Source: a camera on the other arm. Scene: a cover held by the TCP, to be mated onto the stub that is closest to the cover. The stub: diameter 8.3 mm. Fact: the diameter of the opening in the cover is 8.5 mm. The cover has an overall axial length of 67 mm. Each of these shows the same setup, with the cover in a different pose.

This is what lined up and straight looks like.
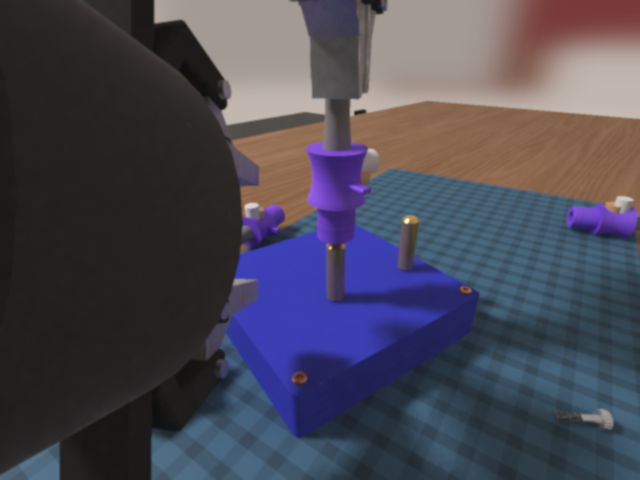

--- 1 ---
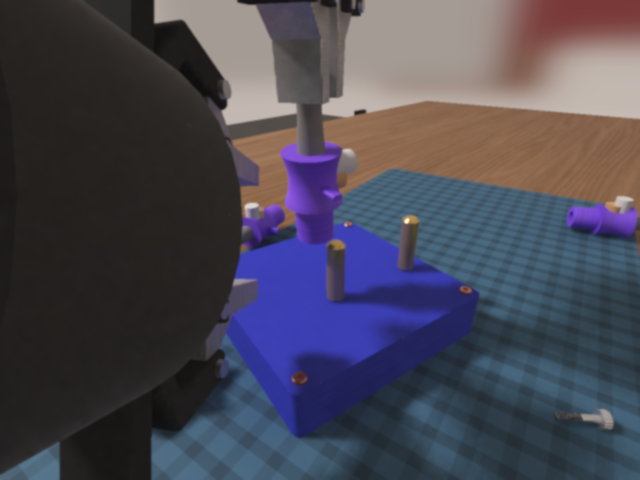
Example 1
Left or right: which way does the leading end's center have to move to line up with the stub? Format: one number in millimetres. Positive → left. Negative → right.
-8.8

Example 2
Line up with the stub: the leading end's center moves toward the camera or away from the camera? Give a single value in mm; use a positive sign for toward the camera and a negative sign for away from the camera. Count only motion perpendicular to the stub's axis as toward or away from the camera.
+2.4

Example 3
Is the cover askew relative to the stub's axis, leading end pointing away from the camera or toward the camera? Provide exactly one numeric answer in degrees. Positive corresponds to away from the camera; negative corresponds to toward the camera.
+6

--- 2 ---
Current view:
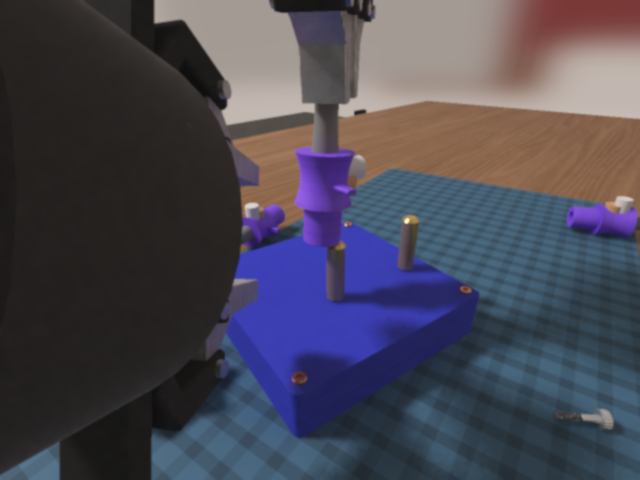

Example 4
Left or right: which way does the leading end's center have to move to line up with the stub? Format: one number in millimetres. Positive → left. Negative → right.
-6.1

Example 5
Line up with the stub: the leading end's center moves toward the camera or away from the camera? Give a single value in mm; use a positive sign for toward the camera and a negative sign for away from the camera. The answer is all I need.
+0.2

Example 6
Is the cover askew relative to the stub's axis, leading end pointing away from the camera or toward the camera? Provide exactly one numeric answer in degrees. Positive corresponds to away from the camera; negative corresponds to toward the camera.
-5

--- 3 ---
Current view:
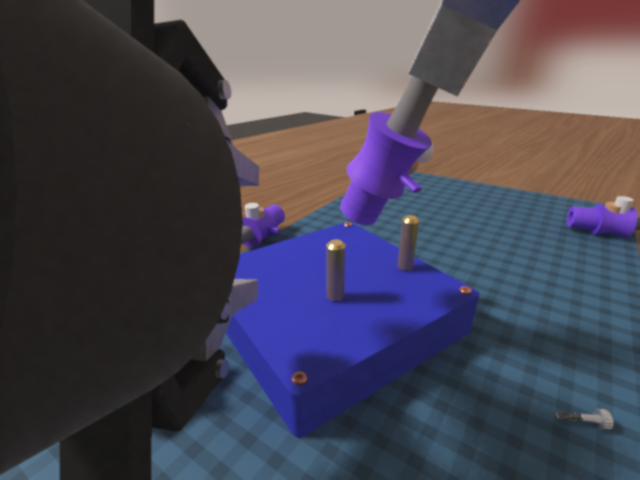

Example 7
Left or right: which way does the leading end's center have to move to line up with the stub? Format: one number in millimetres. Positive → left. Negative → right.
+8.9

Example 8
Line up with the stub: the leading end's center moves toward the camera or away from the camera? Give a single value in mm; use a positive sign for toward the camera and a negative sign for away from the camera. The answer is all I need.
-1.7

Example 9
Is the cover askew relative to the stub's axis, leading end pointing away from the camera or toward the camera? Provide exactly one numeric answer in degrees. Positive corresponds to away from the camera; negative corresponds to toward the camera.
+12

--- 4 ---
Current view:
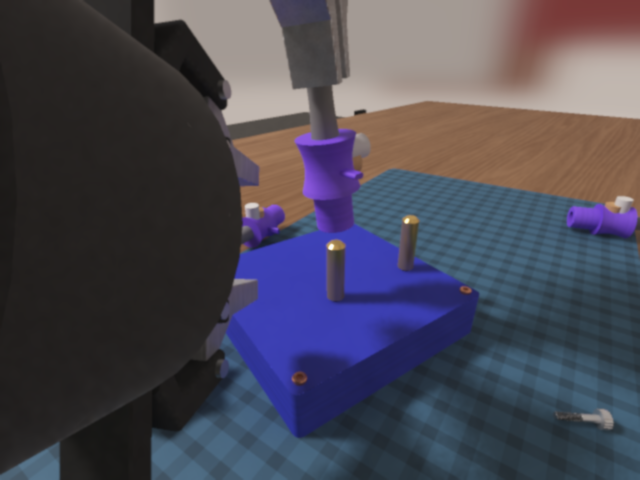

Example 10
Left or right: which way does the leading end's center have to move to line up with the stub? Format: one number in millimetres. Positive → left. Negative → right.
-0.2

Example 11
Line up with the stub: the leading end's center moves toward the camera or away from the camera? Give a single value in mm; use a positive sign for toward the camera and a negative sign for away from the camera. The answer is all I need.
+2.6

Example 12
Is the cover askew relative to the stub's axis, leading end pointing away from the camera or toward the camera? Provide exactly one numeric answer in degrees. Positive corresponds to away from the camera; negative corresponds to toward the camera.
+1

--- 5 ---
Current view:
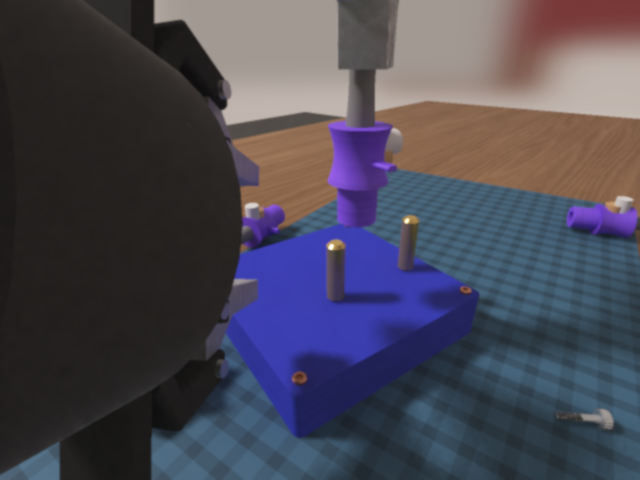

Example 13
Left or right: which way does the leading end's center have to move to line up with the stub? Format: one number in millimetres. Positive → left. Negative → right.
+8.3

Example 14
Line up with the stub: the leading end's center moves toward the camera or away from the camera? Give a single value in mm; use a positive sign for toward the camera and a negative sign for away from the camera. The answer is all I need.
-1.4

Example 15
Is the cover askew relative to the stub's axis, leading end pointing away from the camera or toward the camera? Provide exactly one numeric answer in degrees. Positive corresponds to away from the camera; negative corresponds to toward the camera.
-1

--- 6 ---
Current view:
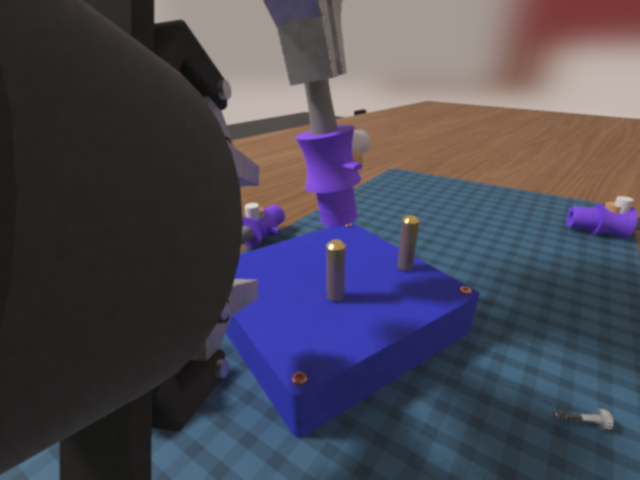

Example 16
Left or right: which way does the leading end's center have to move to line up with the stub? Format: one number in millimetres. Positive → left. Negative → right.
+1.3

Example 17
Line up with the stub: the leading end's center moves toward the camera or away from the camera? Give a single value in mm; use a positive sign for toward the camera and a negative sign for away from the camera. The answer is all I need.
+5.7

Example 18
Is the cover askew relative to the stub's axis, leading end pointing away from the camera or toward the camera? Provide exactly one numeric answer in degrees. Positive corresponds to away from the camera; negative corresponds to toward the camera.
-2
